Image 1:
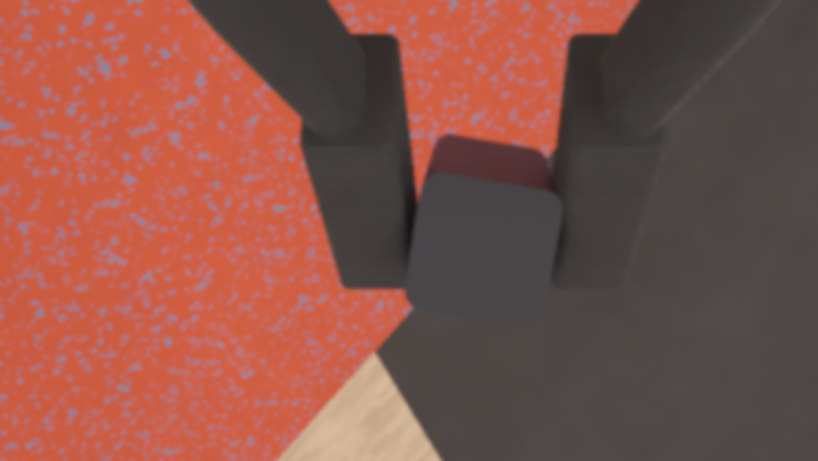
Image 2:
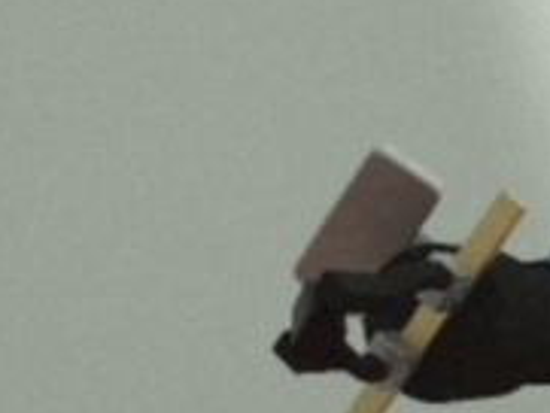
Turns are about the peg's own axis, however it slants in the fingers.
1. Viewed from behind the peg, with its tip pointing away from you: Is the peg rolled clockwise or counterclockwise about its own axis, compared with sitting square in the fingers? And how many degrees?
Clockwise, 10°

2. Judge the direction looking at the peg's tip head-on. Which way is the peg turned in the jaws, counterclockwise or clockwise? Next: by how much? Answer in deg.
Counterclockwise, 10°

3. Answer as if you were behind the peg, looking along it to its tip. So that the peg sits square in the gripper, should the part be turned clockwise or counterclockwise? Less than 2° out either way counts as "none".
Counterclockwise
